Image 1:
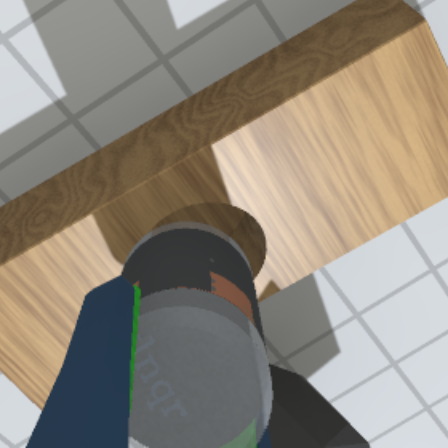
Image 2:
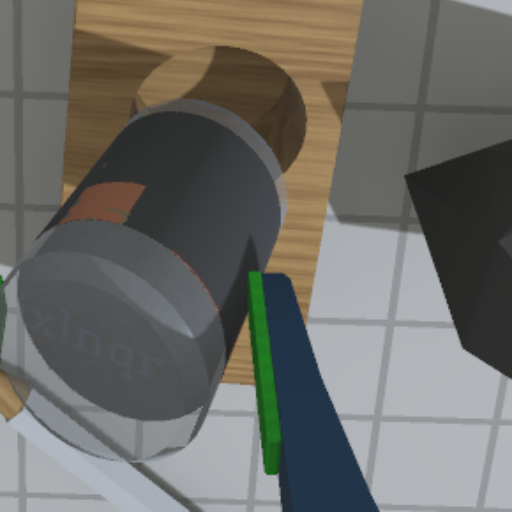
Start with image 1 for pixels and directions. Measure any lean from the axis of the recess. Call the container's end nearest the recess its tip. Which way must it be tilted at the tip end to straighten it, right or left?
left
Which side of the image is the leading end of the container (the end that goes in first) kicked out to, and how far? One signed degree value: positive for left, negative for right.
-6°
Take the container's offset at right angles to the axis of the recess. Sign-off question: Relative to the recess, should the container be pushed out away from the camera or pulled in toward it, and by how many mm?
Out away from the camera, 0.8 mm
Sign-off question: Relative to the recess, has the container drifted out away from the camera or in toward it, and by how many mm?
In toward the camera, 0.8 mm
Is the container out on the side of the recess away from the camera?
No
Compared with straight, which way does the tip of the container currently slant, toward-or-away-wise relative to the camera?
Away from the camera
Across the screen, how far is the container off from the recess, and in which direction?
4.4 mm to the left
